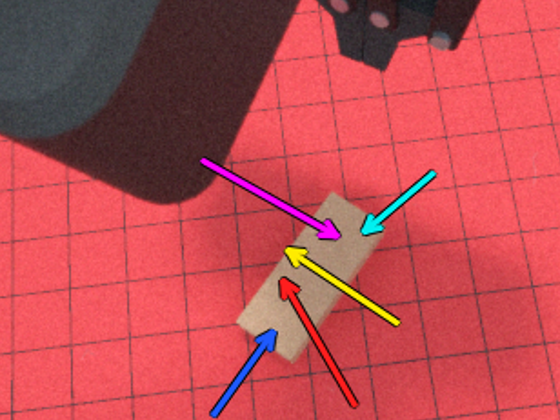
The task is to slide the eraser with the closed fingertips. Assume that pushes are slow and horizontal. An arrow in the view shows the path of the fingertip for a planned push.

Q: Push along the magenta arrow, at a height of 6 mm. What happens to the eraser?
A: It slides, and turns clockwise by about 35° (seen from above).
